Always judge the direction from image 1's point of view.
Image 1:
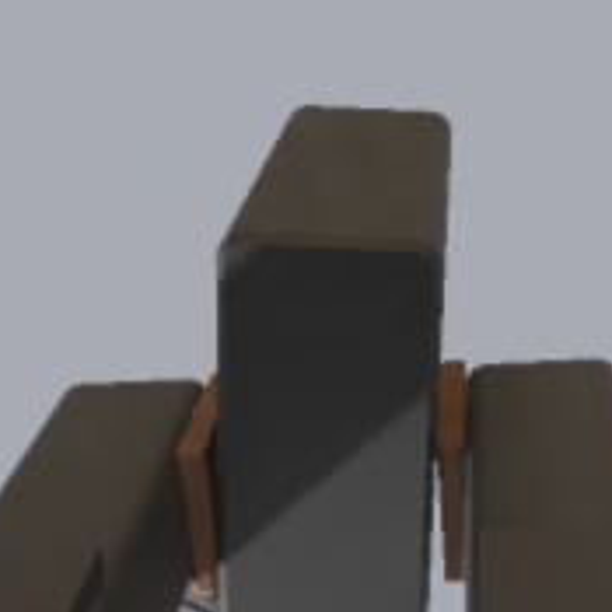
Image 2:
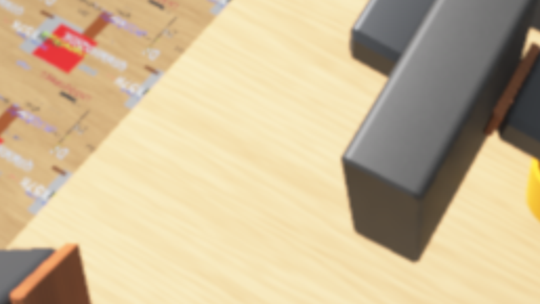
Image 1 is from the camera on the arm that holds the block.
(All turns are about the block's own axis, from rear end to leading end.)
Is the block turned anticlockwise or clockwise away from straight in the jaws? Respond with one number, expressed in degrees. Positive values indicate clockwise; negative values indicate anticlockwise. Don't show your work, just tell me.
6.0
